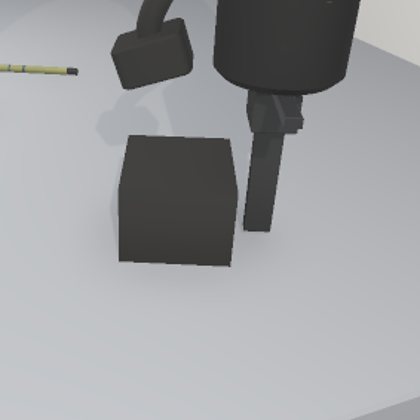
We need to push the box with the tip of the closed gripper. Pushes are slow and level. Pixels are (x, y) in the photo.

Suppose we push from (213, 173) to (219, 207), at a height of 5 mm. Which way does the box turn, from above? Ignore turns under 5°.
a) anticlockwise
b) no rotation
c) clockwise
c
